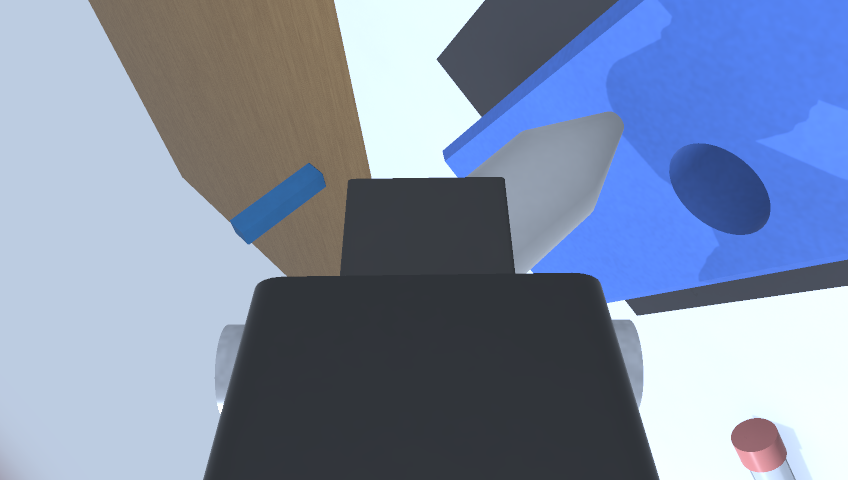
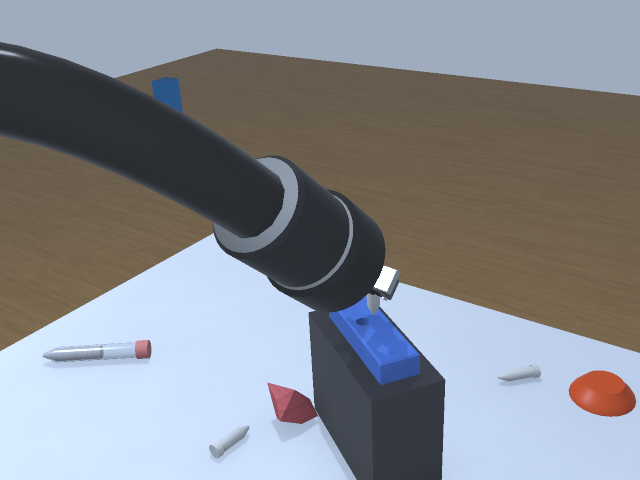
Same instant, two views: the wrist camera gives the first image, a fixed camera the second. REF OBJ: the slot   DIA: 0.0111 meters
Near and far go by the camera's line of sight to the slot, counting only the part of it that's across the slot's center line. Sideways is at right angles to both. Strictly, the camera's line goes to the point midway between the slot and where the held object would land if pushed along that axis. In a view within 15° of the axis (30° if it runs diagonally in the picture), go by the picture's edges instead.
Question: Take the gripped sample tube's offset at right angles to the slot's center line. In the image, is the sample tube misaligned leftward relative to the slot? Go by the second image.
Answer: No
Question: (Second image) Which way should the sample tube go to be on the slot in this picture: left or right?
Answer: left
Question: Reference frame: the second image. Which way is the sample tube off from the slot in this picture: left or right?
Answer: right
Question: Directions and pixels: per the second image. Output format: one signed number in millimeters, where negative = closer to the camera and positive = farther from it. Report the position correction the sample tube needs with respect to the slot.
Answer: -8
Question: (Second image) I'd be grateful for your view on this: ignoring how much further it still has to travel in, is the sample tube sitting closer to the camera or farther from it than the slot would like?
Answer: farther
